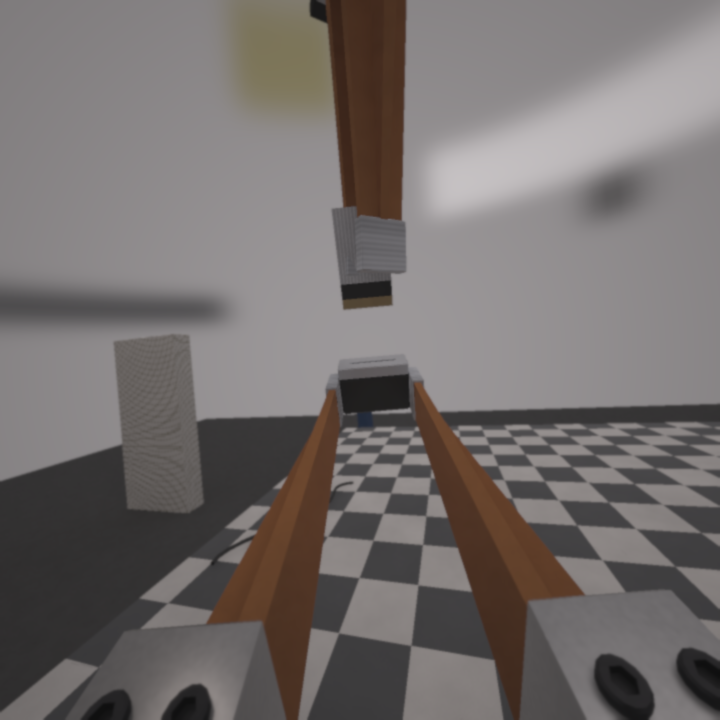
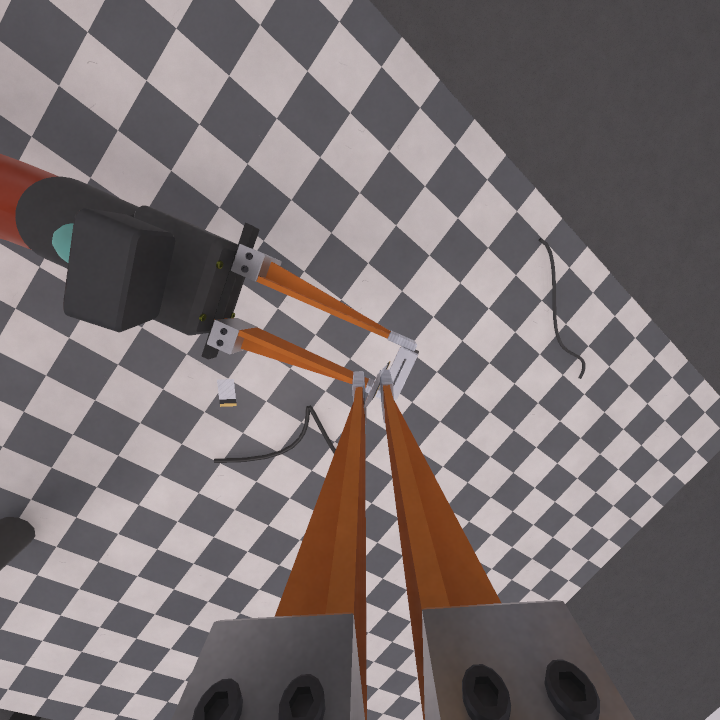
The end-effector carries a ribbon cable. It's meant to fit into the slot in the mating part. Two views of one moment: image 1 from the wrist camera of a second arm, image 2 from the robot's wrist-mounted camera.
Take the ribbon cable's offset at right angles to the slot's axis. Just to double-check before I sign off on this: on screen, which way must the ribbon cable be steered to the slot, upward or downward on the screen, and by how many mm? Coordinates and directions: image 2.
Downward, 2 mm
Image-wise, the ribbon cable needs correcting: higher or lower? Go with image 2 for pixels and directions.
Lower
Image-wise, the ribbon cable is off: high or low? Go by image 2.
High
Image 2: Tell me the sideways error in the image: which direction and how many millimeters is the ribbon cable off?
Left, 5 mm
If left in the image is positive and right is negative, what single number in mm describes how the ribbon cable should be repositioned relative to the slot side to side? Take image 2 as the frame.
-5 mm
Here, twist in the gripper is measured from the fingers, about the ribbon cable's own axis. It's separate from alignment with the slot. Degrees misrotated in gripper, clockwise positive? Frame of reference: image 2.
+27.3°
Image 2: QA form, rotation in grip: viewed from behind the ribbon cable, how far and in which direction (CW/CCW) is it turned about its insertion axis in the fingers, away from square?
27.3° CW
